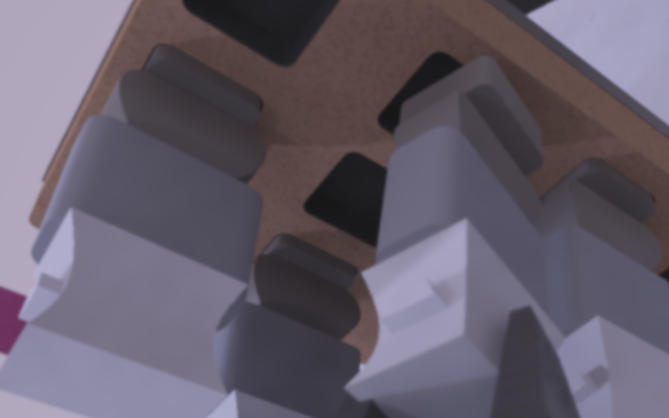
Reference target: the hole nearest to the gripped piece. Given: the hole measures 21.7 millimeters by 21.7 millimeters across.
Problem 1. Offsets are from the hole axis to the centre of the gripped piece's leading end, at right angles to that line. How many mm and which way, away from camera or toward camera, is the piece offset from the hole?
2 mm toward the camera.
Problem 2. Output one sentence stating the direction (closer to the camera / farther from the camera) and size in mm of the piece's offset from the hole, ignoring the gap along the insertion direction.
The piece is 2 mm closer to the camera.
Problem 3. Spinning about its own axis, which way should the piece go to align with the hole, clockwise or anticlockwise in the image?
It should go anticlockwise.
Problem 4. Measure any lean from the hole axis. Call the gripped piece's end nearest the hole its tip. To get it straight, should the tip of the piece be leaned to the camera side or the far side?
Lean it 6° to the camera side.
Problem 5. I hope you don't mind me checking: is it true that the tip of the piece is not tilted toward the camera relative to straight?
Yes
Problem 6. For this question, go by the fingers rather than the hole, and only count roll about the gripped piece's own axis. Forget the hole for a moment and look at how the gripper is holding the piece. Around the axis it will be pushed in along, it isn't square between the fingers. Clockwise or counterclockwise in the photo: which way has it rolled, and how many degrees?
counterclockwise, 9 degrees
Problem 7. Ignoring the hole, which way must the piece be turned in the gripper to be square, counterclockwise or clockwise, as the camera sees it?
It must be turned clockwise in the gripper.
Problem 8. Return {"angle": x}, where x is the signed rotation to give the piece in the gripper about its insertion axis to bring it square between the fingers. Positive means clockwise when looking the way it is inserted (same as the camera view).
{"angle": 9}
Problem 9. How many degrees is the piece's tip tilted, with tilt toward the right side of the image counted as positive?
2°
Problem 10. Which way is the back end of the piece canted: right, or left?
It's canted left.
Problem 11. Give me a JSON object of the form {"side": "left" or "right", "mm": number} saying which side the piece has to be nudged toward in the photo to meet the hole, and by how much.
{"side": "left", "mm": 5}
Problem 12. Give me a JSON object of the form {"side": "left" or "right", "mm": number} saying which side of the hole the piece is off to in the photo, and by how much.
{"side": "right", "mm": 5}
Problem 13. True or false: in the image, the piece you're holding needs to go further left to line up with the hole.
True
